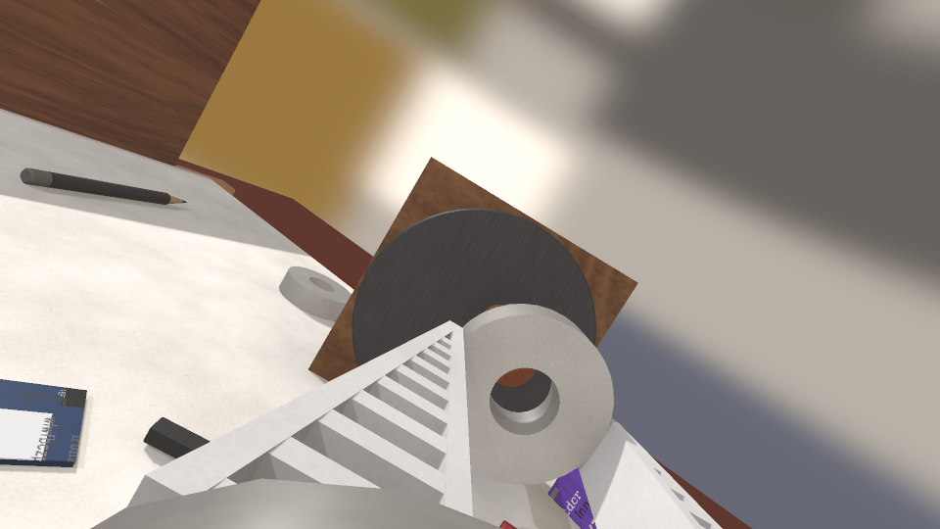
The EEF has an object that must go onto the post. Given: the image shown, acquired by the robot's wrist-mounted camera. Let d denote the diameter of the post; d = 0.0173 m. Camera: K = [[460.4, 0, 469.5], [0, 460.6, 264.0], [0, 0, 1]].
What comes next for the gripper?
Move the object 0.10 cm nearer to the camera. Then push it straight on.
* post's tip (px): (512, 365)
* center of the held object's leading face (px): (519, 382)
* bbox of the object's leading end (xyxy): [439, 303, 599, 457]
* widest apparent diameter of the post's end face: 38 px
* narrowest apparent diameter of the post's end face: 37 px
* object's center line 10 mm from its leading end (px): (522, 395)
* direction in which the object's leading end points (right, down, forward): [0.01, -0.13, 0.99]
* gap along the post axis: 1.38 cm
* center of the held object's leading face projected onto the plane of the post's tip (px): (514, 367)
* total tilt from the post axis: 1.4°
